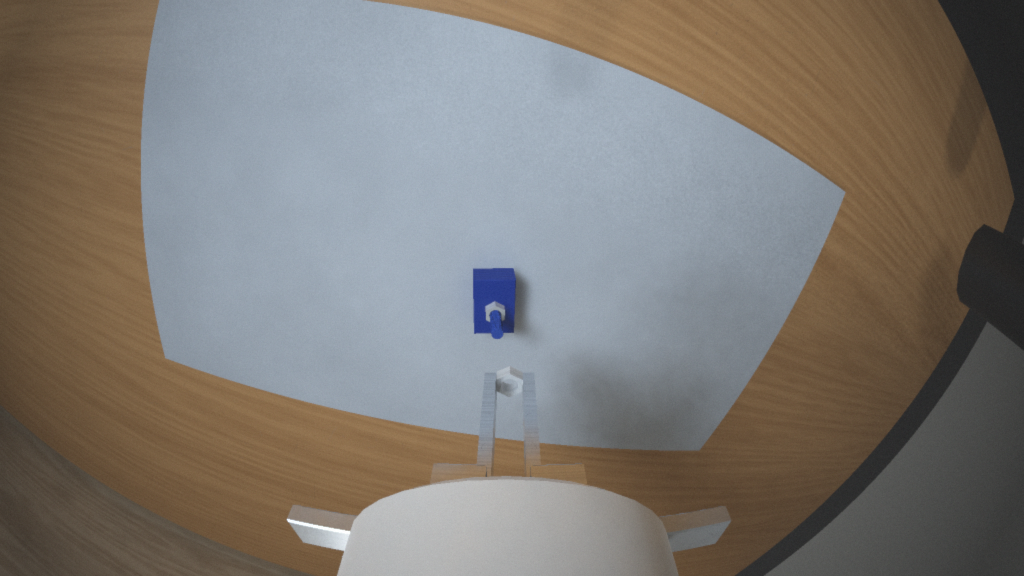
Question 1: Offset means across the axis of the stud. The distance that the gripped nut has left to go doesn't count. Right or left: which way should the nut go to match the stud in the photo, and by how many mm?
Left, 3 mm

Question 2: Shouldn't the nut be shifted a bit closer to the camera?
No

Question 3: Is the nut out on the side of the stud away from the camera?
No

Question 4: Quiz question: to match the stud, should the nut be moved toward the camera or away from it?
Away from it
